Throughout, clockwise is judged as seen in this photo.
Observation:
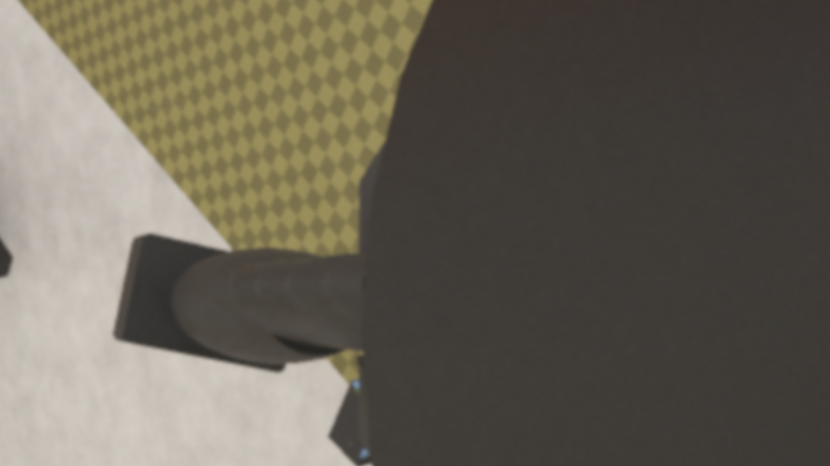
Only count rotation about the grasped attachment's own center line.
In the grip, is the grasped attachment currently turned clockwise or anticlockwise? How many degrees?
clockwise, 12°
